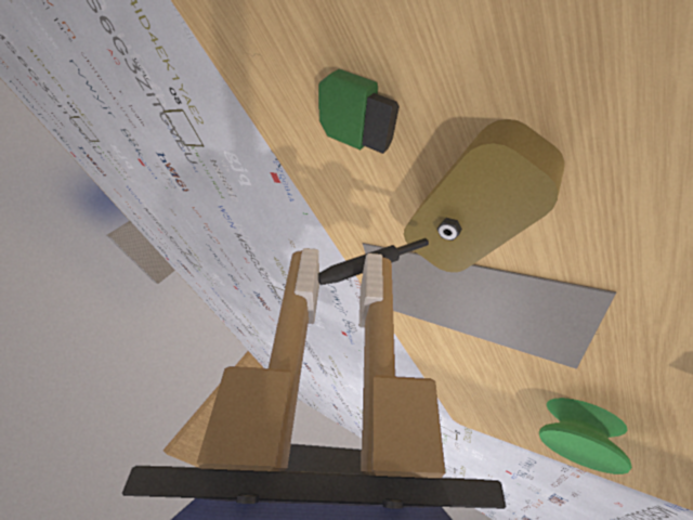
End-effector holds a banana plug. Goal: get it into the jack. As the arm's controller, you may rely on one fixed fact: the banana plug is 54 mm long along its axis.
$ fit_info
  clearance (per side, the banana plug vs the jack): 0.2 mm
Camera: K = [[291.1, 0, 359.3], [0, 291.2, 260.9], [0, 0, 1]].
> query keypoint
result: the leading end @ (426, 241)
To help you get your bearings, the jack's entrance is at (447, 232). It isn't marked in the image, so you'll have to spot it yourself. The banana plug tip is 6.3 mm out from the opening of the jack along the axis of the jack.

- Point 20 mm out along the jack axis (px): (431, 261)
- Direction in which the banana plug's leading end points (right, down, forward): [0.88, -0.31, 0.36]
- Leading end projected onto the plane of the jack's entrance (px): (431, 233)
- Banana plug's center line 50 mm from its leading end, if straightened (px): (376, 326)

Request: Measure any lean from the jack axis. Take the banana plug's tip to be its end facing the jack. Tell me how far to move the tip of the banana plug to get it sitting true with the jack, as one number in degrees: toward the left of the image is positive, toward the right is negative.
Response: 32.3°

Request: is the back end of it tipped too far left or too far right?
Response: left

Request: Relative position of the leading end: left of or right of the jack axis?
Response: Left

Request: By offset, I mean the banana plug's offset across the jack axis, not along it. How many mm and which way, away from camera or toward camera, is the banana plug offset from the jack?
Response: 5.1 mm away from the camera.

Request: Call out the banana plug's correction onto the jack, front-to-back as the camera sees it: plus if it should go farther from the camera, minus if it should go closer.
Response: -5.1 mm
